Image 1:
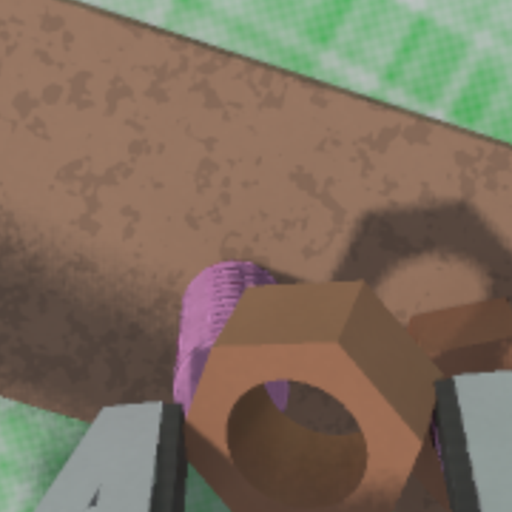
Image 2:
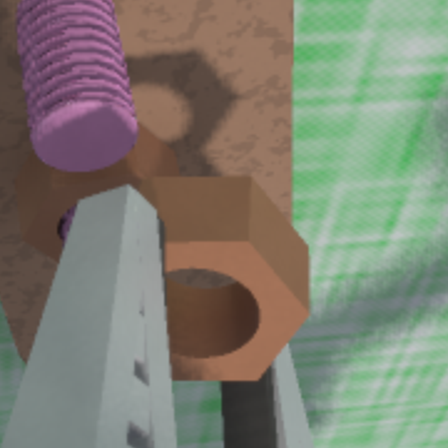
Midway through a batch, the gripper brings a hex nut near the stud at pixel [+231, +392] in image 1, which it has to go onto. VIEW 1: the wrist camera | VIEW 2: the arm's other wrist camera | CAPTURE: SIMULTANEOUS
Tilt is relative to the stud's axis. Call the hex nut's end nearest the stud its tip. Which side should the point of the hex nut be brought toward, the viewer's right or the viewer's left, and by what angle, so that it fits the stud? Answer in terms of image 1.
The viewer's left, 18.0°

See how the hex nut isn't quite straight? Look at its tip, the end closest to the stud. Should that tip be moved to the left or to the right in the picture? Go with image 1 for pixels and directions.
Left

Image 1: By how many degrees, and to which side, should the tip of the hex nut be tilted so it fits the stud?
18.0° to the left

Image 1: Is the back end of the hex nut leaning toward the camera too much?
No

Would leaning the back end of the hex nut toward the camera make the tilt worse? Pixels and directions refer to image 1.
No

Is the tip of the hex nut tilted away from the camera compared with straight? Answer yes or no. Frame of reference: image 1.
no

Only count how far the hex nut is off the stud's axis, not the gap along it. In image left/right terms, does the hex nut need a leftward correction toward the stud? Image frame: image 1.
Yes

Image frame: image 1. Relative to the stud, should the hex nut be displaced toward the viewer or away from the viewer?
Away from the viewer

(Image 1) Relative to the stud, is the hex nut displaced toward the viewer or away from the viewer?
Toward the viewer
